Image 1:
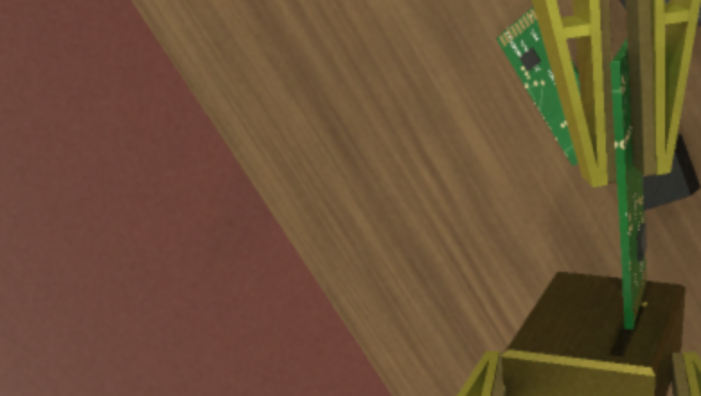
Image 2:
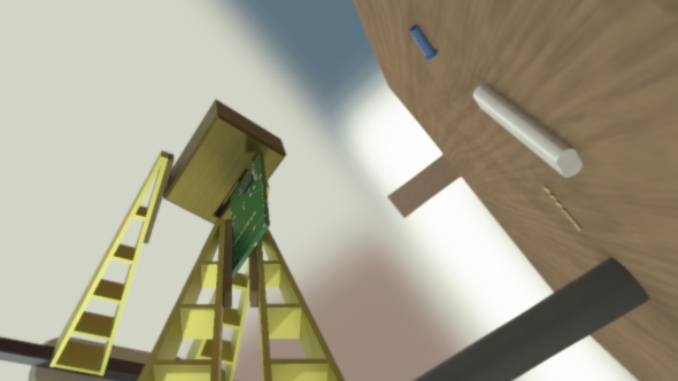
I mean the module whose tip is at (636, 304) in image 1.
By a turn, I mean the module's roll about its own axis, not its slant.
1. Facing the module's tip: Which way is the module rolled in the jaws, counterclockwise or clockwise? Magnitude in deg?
Counterclockwise, 30°
